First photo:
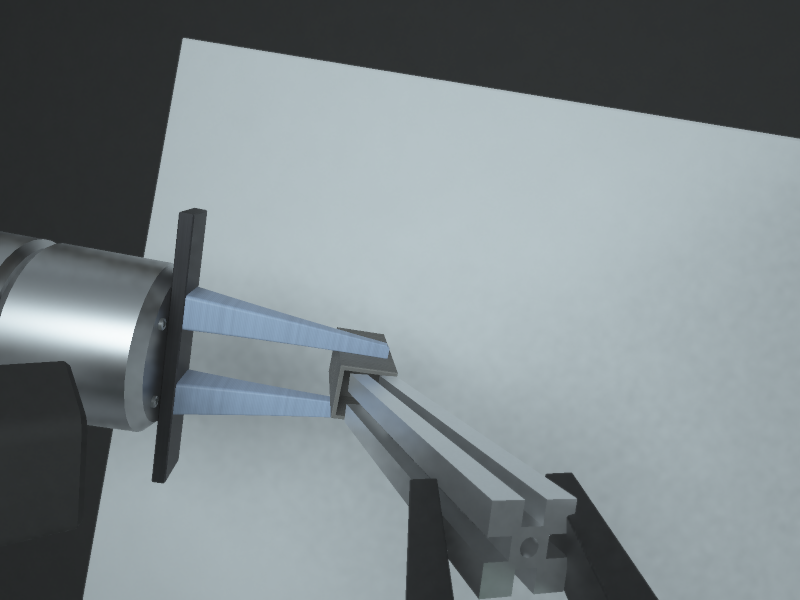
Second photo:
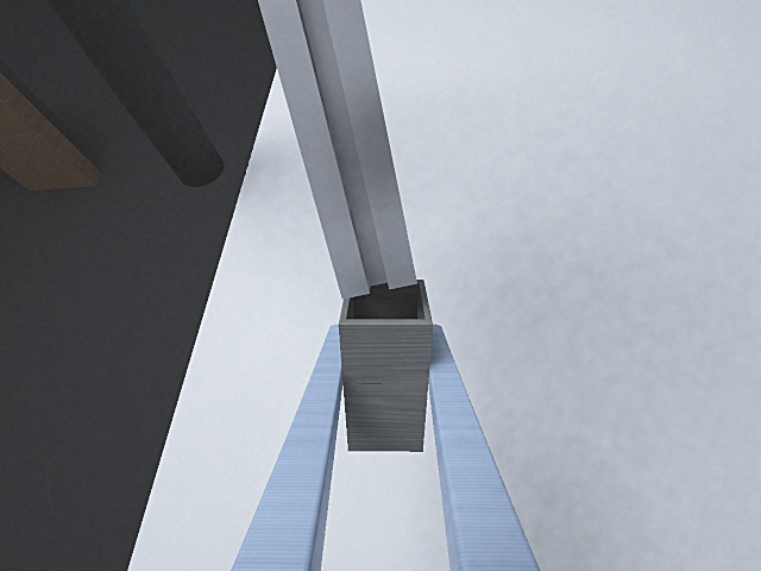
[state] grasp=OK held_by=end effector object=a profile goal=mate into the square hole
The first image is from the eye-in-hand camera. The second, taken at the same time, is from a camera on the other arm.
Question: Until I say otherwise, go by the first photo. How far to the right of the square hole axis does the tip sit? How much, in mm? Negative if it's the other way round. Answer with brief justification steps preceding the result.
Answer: Tip at (370, 398), square hole at (364, 395)
Gap along the axis ≈ 5.6 mm
Pushed straight in, it lands at (369, 392)
Its miss has a component of 5.5 px to the right
Scale that way ≈ 2.36 px/mm
Offset = 5.5 / 2.36 = 2.3 mm
Final answer: +2.3

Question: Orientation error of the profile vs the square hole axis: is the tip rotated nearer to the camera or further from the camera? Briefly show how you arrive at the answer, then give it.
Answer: Tip at (370, 398)
50 mm back along its center line: (412, 437)
If it were straight, that would be at (384, 467)
The difference has a component of 19.9 px nearer to the camera
At about 2.68 px/mm, that's 19.9 / 2.68 = 7.4 mm
Its rear end leans asin(7.4 / 50) = 9° that way, so its tip points further from the camera
Final answer: further

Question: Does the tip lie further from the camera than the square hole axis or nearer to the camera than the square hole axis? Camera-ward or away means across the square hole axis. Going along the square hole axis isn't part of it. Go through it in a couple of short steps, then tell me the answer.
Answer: The first photo: tip at (370, 398), square hole at (364, 395)
The second photo: tip at (379, 278), square hole at (385, 299)
Let g be the gap along the axis, d the offset away from the first photo's camera, and s the offset to the right in the first photo
s ≈ 2.4 mm
In the first photo it looks 1.6 mm out along the axis: 0.44 g + 0.9 d - 0.01 s = 1.6
In the second photo it looks 5.7 mm out along the axis: 0.86 g + 0.19 d + 0.48 s = 5.7
Solving: g = 5.5 mm, d = -0.9 mm
Final answer: nearer

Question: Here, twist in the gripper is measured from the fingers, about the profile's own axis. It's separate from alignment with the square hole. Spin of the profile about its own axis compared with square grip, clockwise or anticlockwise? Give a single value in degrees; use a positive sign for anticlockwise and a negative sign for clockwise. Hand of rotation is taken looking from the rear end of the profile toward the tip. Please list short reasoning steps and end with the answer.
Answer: Across its tip, its midline runs from (367, 422) to (373, 374)
Square in the fingers, that would run from (371, 422) to (369, 375)
So it's rolled about 10° clockwise
Final answer: -10

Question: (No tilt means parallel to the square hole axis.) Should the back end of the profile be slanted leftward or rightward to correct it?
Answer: It should be slanted leftward.

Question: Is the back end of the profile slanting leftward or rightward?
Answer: It slants rightward.

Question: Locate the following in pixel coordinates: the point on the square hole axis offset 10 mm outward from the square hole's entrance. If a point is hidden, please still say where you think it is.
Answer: (366, 406)

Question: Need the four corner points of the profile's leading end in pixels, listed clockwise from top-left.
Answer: (350, 373), (396, 376), (390, 423), (344, 421)

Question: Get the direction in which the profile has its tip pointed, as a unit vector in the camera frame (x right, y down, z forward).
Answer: [-0.32, -0.09, 0.94]

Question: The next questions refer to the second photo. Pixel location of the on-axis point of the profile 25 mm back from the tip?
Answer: (358, 190)

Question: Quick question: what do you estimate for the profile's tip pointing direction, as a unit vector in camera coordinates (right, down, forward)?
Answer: [0.22, 0.92, 0.34]

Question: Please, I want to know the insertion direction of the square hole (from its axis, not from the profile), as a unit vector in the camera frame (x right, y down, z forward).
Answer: [0.01, 0.88, 0.48]

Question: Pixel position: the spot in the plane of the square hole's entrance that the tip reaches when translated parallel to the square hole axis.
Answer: (379, 295)

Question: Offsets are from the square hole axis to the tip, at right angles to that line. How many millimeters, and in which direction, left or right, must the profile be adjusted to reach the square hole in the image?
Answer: 1.7 mm, right

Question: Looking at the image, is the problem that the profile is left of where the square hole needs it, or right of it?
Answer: It's left of it.
